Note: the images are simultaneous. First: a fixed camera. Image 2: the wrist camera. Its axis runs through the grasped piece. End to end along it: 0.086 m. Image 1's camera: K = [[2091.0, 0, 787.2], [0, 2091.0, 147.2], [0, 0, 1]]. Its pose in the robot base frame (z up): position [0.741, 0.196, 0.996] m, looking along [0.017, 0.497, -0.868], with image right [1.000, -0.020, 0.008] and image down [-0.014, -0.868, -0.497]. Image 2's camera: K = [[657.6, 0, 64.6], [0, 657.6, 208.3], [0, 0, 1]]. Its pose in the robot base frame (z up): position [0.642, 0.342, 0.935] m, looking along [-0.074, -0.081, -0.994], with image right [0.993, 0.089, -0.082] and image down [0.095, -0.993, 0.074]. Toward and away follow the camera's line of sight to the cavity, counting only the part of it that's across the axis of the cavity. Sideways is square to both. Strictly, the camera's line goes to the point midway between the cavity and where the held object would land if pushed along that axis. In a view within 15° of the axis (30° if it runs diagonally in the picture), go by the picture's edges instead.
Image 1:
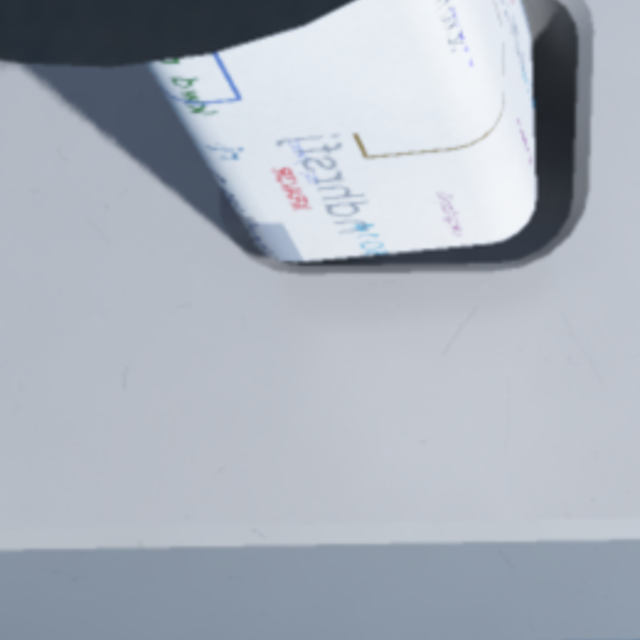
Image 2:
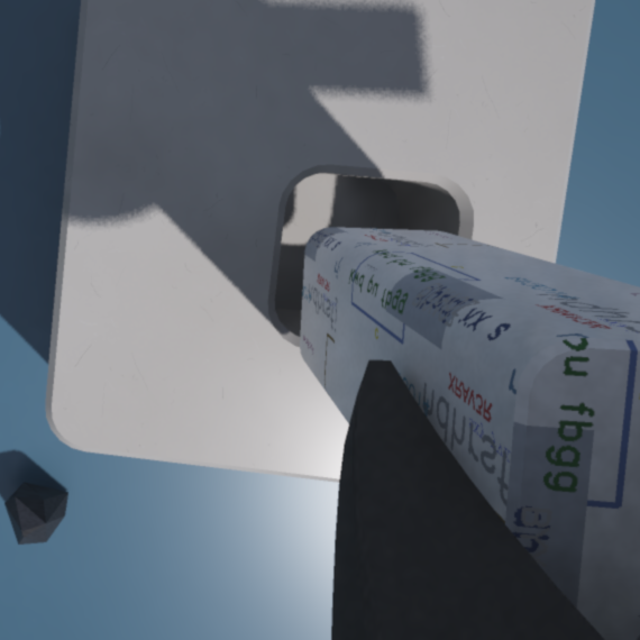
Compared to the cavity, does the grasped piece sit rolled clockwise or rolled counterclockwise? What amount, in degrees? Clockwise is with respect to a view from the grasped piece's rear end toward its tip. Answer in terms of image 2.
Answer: Counterclockwise, 4°
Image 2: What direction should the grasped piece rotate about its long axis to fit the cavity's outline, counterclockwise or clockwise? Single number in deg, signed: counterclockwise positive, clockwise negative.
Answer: -4
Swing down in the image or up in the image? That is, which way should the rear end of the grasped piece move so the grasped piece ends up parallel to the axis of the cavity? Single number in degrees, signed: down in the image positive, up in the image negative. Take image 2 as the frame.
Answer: -2
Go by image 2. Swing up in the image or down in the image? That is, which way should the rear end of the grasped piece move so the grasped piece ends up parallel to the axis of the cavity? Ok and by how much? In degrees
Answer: Up, 2°
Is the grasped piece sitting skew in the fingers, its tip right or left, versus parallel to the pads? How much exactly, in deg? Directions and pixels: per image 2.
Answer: Right, 6°
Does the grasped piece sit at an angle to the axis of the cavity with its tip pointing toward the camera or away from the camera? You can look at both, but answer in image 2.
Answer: Away
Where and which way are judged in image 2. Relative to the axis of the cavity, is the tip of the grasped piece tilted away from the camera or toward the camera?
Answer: Away
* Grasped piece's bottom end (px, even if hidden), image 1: (394, 129)
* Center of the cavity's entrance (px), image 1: (411, 111)
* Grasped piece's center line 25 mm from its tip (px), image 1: (344, 12)
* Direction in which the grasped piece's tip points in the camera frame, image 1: [0.04, 0.48, 0.88]
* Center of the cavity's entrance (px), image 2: (369, 263)
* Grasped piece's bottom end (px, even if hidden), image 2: (378, 301)
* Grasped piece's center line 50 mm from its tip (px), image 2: (496, 382)
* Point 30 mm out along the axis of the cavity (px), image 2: (431, 288)
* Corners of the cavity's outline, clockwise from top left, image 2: (292, 169), (469, 185), (446, 355), (272, 337)
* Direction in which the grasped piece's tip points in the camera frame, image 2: [0.14, -0.09, 0.99]
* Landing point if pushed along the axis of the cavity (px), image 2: (364, 294)
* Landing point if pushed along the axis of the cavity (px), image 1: (405, 164)
